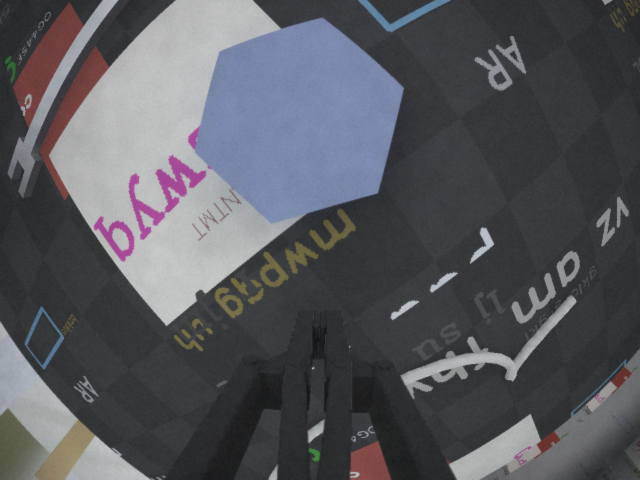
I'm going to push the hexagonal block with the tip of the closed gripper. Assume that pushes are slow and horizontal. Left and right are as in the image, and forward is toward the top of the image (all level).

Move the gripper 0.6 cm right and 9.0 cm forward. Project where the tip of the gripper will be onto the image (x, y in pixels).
(334, 128)

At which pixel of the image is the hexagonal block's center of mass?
(297, 118)

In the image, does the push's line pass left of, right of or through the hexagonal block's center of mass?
Right of it

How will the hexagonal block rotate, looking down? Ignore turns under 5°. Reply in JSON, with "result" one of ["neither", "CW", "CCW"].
{"result": "CCW"}
